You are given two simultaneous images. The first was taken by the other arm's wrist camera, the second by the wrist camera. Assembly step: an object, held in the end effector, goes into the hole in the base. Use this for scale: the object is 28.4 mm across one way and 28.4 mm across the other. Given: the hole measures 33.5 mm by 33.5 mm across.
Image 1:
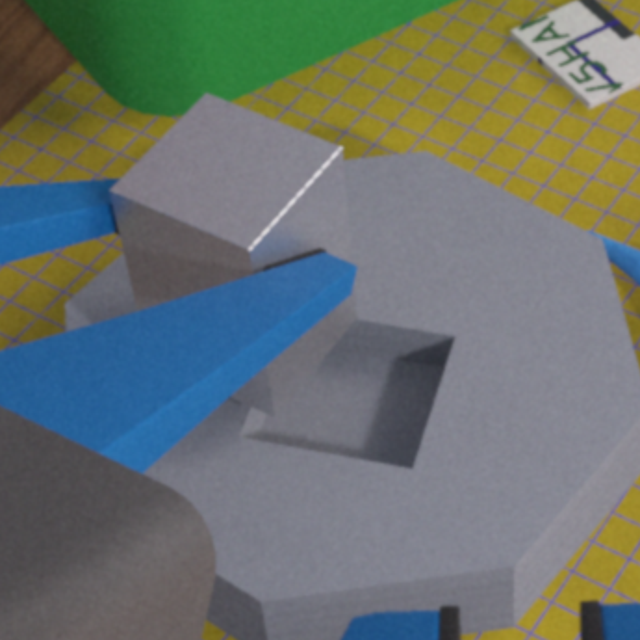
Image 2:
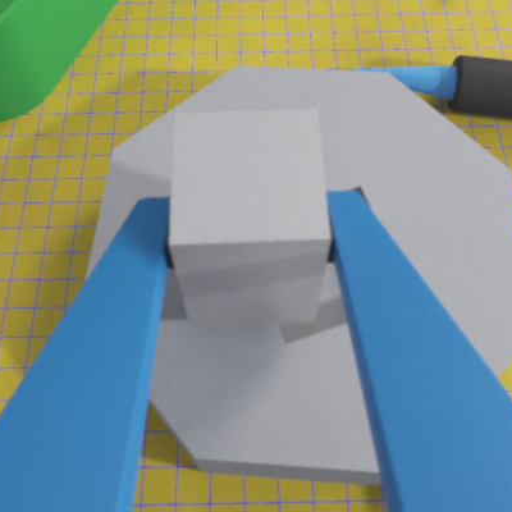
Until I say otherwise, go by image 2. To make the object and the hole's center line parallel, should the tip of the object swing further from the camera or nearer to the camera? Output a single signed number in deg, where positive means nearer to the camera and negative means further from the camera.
0
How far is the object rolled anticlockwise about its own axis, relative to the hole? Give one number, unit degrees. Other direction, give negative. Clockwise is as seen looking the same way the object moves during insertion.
-16
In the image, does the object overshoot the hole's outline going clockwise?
Yes.
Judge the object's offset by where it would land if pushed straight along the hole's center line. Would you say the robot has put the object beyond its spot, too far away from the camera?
No
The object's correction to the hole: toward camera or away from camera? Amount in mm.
Away from camera, 6.2 mm.
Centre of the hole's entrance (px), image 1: (349, 385)
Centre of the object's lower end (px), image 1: (253, 338)
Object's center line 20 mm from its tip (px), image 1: (242, 265)
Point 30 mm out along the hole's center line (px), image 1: (339, 276)
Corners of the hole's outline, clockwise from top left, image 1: (291, 307), (455, 336), (412, 468), (239, 437)
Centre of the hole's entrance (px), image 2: (325, 259)
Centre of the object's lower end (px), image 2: (250, 265)
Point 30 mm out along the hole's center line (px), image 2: (335, 203)
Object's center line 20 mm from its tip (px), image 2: (249, 228)
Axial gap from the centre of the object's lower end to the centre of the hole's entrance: 0.0067 m
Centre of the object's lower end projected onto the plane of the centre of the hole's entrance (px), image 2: (251, 276)
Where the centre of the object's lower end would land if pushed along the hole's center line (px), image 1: (257, 361)
